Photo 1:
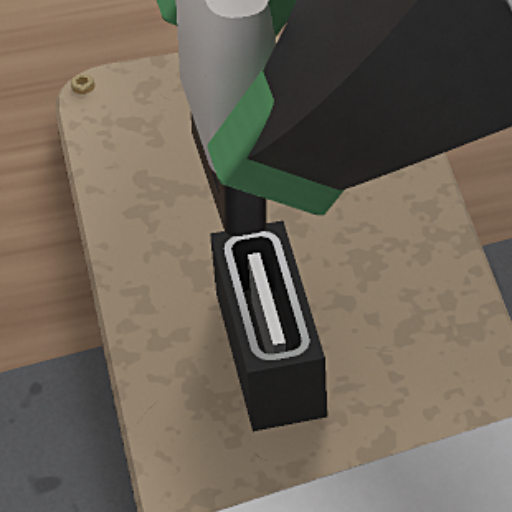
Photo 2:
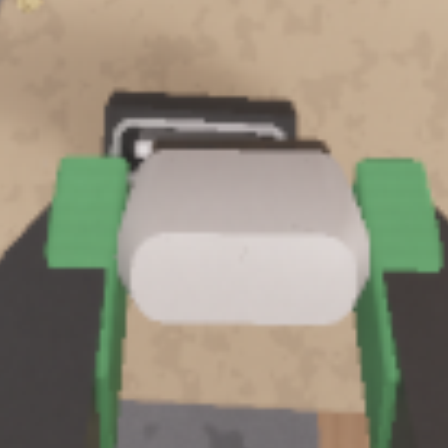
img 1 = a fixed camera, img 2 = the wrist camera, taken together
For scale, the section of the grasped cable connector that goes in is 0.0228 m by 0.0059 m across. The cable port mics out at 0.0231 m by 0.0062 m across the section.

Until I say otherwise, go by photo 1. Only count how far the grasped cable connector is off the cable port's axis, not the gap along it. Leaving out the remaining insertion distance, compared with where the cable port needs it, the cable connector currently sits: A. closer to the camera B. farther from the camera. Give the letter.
B

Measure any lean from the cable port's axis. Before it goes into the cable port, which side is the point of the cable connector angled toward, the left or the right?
It's angled toward the left.

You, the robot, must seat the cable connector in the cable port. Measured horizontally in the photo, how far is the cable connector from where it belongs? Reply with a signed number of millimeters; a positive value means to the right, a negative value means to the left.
-3.9 mm

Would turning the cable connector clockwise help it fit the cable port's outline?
Yes.
